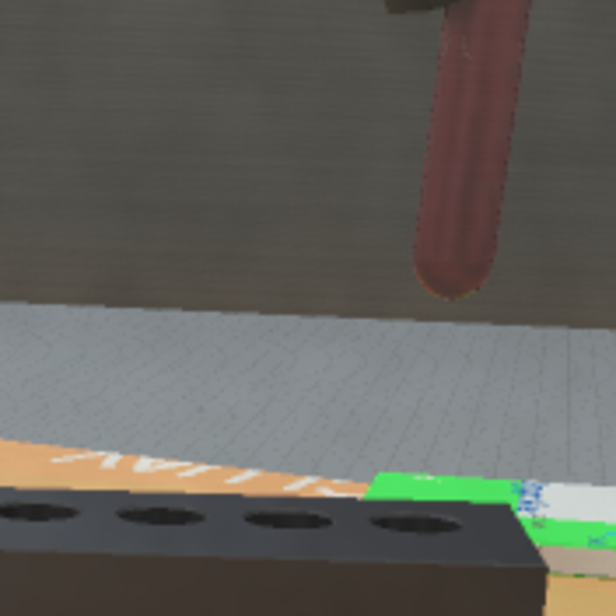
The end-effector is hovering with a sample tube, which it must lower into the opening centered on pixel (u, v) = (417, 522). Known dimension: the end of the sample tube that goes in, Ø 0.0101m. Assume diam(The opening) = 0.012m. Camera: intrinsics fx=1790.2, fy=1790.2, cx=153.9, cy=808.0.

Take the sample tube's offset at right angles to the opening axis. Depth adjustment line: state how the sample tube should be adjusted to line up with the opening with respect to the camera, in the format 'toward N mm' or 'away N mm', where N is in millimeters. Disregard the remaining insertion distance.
away 6.9 mm

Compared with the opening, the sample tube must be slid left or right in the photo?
Left

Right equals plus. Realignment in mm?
-1.8 mm

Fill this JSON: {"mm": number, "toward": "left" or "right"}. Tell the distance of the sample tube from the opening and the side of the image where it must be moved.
{"mm": 1.8, "toward": "left"}

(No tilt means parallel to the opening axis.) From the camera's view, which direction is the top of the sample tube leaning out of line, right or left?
Right

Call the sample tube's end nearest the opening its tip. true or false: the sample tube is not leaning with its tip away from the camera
true

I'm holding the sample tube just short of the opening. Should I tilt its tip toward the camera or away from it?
Away from the camera.

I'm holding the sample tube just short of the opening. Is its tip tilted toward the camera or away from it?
Toward the camera.
